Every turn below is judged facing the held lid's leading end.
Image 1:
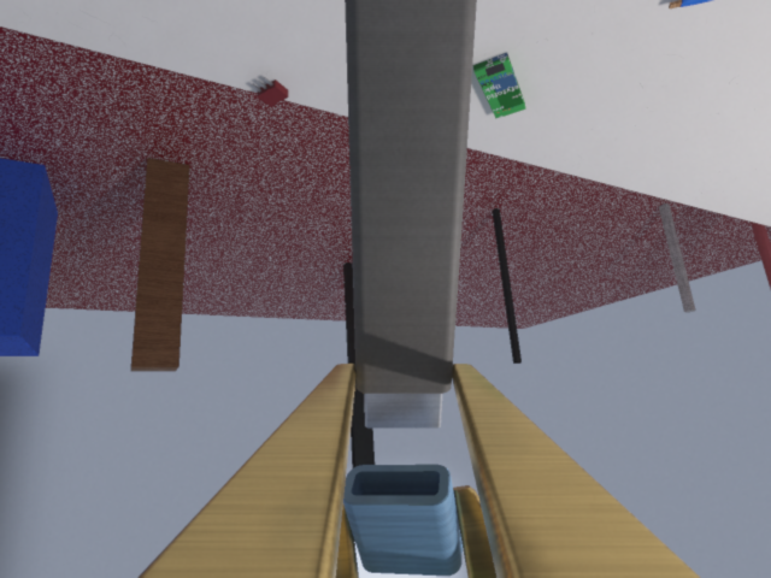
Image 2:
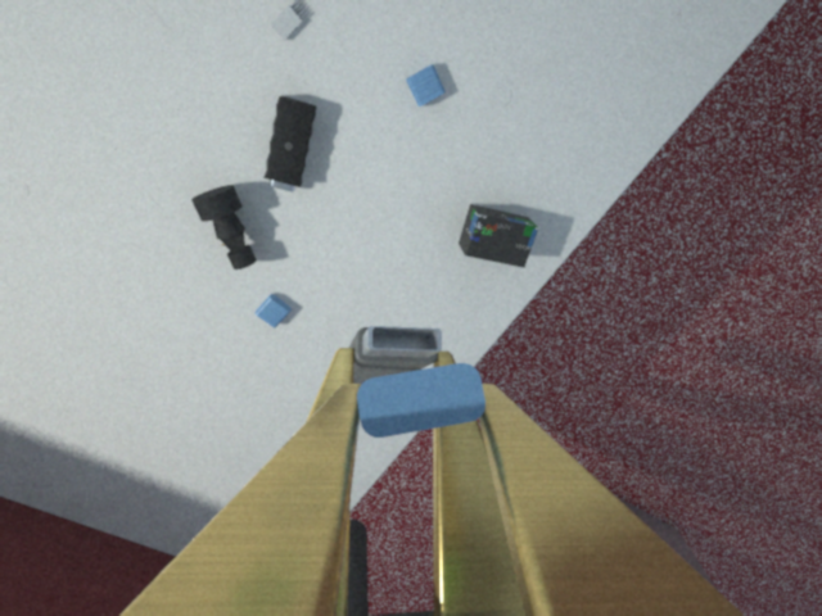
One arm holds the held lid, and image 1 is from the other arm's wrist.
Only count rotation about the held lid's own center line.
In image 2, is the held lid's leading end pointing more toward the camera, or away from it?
away

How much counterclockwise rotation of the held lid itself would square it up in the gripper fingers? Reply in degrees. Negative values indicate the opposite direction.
10
